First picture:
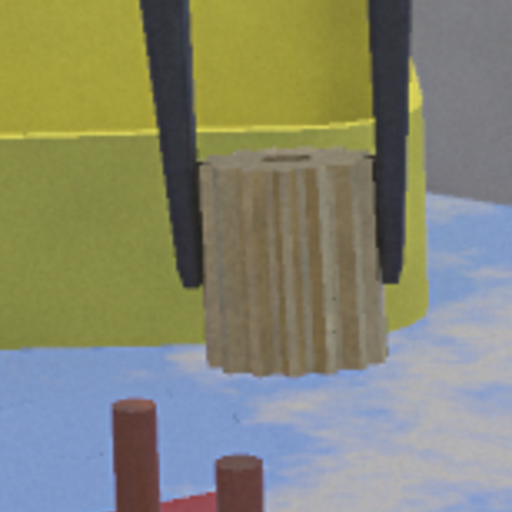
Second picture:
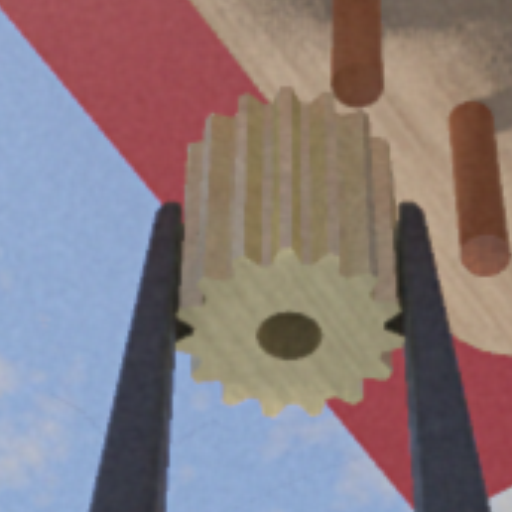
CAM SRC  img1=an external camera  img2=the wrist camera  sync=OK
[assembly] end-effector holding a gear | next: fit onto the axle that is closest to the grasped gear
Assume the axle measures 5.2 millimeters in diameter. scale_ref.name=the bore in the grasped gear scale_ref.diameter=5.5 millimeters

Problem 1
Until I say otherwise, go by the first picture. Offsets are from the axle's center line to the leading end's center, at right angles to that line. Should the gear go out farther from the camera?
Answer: No

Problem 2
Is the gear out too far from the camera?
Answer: Yes

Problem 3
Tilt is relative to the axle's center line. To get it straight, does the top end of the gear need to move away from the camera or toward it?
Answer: Toward

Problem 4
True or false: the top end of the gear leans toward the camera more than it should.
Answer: False

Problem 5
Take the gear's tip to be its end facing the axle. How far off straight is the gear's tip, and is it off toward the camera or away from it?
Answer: 6°, toward the camera

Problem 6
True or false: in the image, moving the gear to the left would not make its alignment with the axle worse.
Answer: True

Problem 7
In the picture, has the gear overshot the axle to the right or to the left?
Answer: It has overshot to the right.

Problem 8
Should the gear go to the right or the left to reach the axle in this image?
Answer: The left
